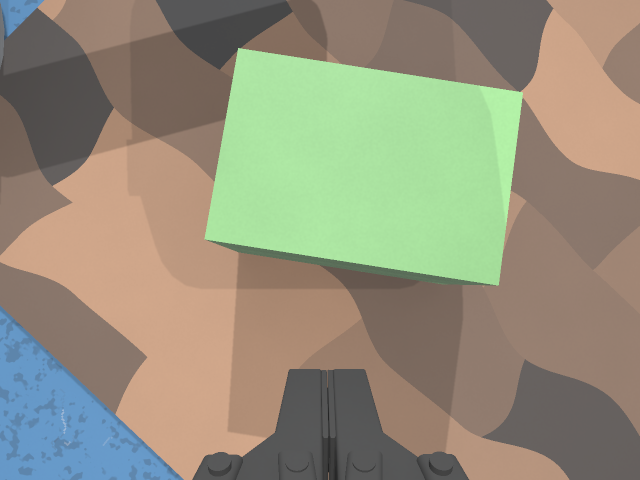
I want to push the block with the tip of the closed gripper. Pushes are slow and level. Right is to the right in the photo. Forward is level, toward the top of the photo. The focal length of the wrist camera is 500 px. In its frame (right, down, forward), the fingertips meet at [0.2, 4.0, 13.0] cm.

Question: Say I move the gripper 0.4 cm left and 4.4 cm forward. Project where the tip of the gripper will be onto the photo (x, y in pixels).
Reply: [310, 224]

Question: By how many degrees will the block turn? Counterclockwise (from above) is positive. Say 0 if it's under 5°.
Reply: -9

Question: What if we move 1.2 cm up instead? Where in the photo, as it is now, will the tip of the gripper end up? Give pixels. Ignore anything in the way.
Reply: [327, 406]

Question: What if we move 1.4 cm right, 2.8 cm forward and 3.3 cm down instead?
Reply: [366, 284]
